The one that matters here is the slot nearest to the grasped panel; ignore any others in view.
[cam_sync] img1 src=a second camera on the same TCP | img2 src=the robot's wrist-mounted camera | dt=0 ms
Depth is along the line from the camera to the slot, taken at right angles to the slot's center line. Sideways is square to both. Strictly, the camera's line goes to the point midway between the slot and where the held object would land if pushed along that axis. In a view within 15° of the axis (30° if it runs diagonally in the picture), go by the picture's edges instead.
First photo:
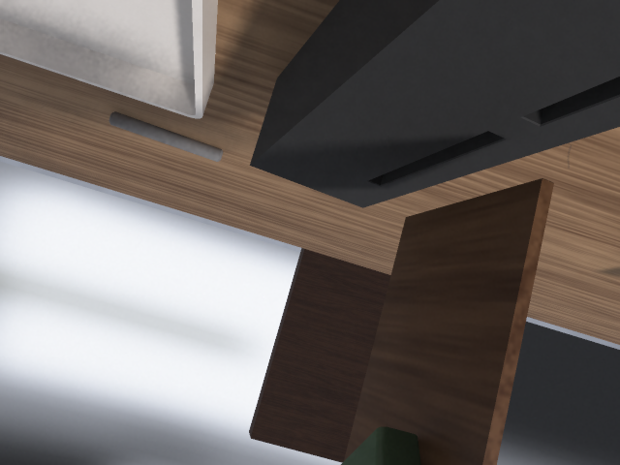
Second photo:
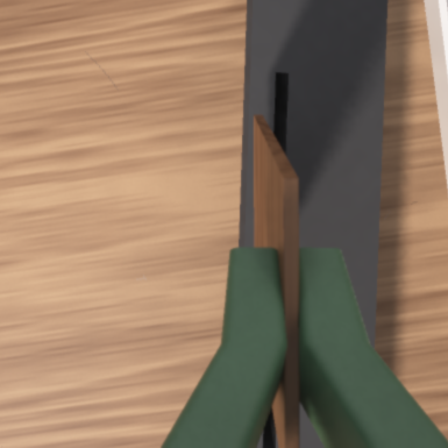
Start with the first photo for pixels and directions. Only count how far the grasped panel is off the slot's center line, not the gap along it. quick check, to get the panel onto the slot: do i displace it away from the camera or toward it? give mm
away from the camera, 6.3 mm

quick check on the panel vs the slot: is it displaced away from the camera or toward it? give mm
toward the camera, 6.3 mm

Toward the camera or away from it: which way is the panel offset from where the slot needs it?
Toward

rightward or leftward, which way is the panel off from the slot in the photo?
rightward

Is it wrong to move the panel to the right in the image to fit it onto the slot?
Yes

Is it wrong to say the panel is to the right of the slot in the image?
No
